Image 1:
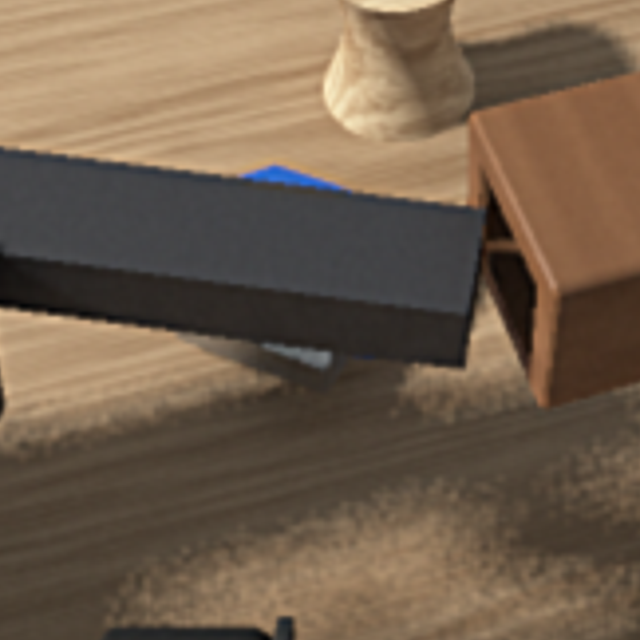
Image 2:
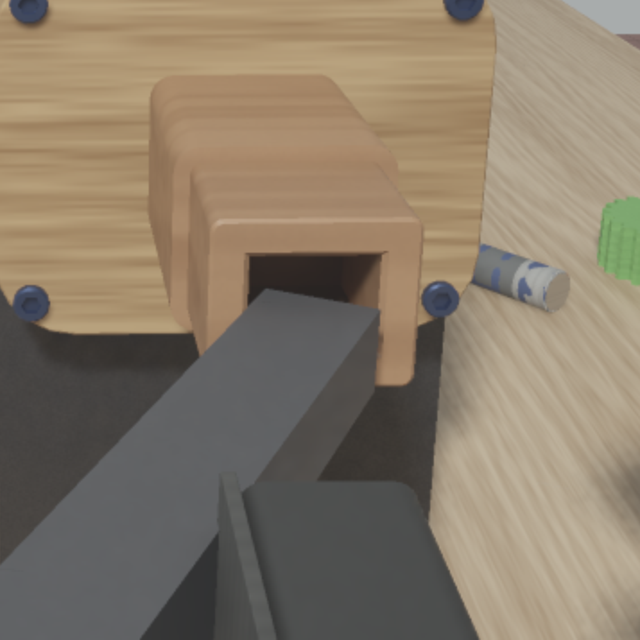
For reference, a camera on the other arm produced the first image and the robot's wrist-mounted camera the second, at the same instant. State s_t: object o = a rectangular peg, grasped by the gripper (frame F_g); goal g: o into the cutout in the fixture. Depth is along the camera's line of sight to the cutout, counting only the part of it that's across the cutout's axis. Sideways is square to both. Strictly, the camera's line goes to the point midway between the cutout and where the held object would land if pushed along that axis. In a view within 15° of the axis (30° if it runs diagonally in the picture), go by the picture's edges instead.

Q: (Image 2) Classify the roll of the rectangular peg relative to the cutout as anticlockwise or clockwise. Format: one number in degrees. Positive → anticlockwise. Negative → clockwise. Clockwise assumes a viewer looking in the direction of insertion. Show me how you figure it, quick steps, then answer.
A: Across its tip, its midline runs from (263, 328) to (377, 350)
Matched to the cutout, that would run from (263, 329) to (377, 350)
So it's rolled about 1° clockwise
=> -1
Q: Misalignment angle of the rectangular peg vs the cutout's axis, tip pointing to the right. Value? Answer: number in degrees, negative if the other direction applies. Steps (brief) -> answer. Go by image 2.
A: Tip at (319, 339)
50 mm back along its center line: (137, 568)
If it were straight, that would be at (445, 614)
The difference has a component of 262.3 px to the left
At about 13.04 px/mm, that's 262.3 / 13.04 = 20.1 mm
Its back end leans asin(20.1 / 50) = 24° that way, so its tip points to the right
=> 24
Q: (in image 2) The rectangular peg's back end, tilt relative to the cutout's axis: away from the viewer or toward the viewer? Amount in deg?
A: Toward, 13°
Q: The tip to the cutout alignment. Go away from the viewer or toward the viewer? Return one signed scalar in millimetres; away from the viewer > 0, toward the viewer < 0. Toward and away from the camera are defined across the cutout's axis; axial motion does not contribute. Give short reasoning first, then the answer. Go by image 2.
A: Image 2: tip at (319, 339), cutout at (314, 305)
Image 1: tip at (475, 289), cutout at (505, 263)
Let g be the gap along the axis, d the offset away from image 2's camera, and s the offset to the right in image 2
s ≈ -1.0 mm
In image 2 it looks 3.5 mm out along the axis: 0.43 g + 0.9 d + 0.01 s = 3.5
In image 1 it looks 3.4 mm out along the axis: 0.97 g + 0.11 d - 0.2 s = 3.4
Solving: g = 3.0 mm, d = 2.5 mm
=> -2.5
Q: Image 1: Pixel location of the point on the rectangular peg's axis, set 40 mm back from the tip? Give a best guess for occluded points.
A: (67, 236)
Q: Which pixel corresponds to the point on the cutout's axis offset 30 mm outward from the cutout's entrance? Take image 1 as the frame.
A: (193, 346)
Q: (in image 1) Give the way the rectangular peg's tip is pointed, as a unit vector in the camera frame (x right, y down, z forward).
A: [0.99, 0.13, -0.06]
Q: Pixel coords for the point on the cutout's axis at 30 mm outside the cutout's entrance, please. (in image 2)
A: (376, 437)
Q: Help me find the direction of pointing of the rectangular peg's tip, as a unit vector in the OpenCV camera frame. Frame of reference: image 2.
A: [0.44, -0.25, 0.86]
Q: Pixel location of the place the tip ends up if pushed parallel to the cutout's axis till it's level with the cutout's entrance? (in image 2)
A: (314, 328)
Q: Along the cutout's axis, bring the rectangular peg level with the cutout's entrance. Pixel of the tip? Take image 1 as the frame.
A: (505, 281)
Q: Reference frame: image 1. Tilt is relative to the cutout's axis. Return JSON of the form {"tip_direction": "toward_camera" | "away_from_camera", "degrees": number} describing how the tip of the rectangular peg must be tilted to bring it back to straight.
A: {"tip_direction": "away_from_camera", "degrees": 16}
